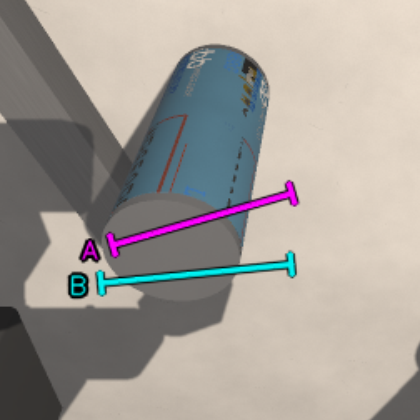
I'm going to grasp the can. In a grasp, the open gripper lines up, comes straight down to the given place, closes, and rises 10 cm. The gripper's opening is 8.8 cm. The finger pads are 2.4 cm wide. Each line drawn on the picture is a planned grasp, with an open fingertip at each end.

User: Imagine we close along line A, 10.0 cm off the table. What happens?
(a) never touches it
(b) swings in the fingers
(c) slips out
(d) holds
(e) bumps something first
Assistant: d
